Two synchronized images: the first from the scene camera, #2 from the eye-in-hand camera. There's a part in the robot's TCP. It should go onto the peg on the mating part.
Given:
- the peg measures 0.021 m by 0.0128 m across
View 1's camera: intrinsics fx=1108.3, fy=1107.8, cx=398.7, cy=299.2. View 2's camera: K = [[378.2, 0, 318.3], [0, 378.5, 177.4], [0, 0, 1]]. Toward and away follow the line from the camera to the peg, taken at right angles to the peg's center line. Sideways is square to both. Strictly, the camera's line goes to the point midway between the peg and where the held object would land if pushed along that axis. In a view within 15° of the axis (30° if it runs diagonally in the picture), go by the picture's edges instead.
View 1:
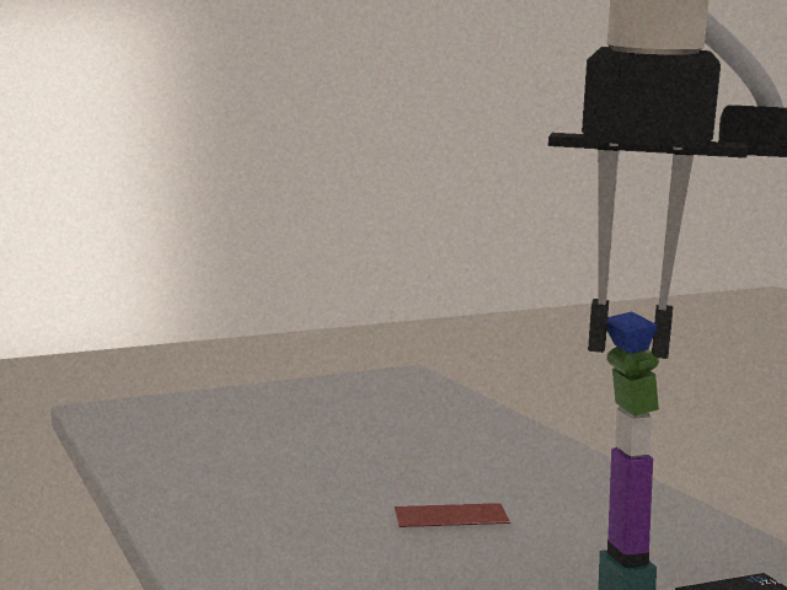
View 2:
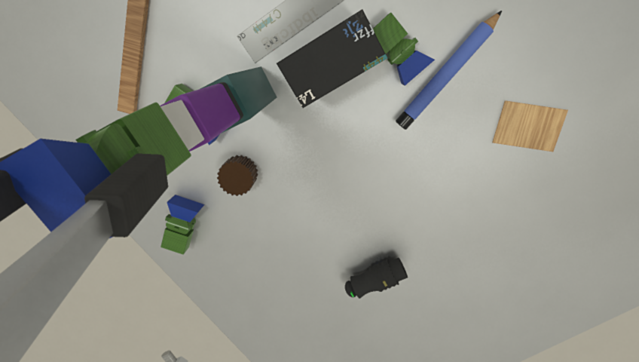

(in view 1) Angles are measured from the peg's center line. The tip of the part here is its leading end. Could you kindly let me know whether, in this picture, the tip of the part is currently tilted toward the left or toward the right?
The tip is tilted toward the right.
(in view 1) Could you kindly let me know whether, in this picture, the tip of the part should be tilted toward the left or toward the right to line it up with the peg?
The tip should be tilted toward the left.
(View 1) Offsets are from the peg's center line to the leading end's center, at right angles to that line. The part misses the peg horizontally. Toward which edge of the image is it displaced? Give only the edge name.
right
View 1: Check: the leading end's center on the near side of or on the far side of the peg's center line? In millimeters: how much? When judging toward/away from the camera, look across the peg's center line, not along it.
far side, 1 mm
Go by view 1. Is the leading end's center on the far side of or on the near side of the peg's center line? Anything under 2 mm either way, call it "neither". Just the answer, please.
neither
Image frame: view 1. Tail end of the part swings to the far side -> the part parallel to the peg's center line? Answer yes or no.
yes
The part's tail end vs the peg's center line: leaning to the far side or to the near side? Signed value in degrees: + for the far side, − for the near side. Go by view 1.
-7.4
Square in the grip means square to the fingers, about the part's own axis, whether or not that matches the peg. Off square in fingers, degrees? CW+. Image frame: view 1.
-29.6°
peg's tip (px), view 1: (633, 409)
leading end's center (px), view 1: (636, 406)
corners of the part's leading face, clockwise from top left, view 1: (614, 403), (639, 396), (659, 409), (633, 416)
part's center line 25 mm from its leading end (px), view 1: (633, 367)
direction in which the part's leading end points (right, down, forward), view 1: [0.15, 0.95, 0.27]
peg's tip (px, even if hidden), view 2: (158, 137)
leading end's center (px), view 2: (160, 137)
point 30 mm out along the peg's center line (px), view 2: (118, 156)
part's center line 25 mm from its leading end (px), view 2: (121, 161)
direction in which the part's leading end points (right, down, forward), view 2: [0.17, -0.43, 0.88]
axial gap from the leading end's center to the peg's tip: 2 mm
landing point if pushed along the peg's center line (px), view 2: (162, 135)
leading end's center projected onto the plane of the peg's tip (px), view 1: (636, 409)
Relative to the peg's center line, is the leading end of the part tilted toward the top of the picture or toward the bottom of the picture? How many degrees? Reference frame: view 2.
up, 3.3 deg
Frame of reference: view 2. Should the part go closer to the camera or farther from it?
Farther
